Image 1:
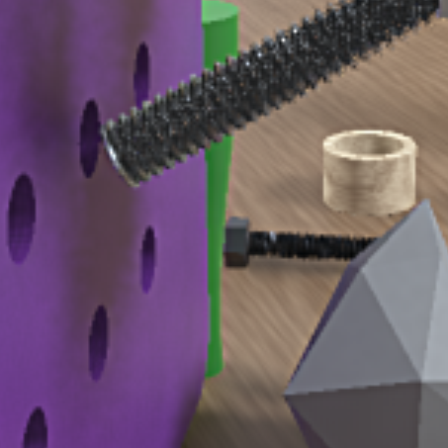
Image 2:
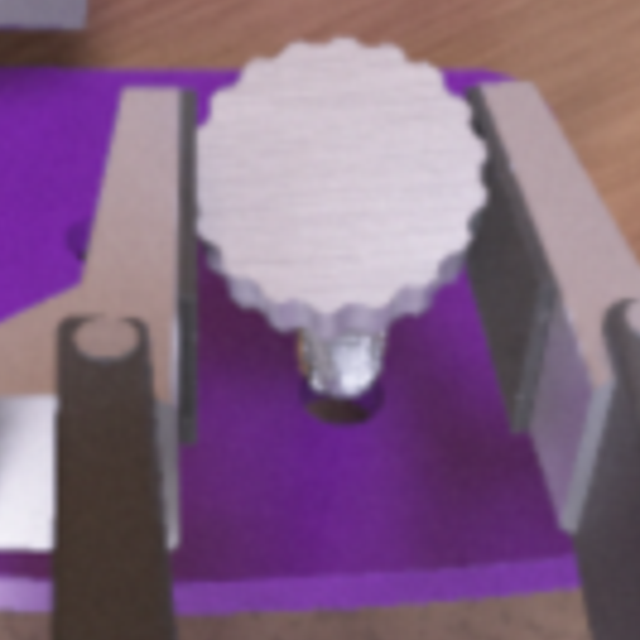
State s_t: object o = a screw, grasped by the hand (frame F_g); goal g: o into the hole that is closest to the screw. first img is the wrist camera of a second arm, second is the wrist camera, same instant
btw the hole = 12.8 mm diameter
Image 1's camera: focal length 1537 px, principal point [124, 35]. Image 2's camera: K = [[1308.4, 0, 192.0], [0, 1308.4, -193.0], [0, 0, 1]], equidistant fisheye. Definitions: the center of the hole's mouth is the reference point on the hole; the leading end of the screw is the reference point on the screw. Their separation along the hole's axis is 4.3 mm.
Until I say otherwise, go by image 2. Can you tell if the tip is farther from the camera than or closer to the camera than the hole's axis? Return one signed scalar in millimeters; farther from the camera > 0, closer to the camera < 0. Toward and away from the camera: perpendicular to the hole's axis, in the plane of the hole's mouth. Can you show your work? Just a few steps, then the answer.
Image 2: tip at [341, 360], hole at [341, 394]
Image 1: tip at [117, 157], hole at [90, 138]
Let g be the gap along the axis, d the offset away from image 2's camera, and s the offset to the right in image 2
s ≈ -0.8 mm
In image 2 it looks 5.1 mm out along the axis: 0.68 g + 0.74 d = 5.1
In image 1 it looks 4.5 mm out along the axis: 0.96 g + 0.03 d - 0.26 s = 4.5
Solving: g = 4.4 mm, d = 2.9 mm
Answer: 2.9
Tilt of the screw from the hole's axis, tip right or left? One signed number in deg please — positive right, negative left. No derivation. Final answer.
2
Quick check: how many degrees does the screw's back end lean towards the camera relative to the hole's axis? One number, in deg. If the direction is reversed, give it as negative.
30
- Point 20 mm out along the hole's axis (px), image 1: [212, 143]
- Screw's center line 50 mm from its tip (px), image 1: [393, 7]
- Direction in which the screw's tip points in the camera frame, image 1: [-0.86, 0.48, 0.19]
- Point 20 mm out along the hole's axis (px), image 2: [355, 299]
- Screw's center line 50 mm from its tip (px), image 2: [338, 255]
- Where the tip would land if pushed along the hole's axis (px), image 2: [338, 379]
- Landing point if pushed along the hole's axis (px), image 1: [91, 156]
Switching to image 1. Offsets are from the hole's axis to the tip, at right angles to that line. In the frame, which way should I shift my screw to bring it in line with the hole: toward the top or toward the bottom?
top
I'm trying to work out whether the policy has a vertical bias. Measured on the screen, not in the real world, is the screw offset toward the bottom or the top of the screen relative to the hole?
Bottom
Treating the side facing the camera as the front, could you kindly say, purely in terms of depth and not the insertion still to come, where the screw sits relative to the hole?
Behind it
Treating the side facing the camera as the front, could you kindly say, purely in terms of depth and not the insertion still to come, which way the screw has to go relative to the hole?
Toward the front
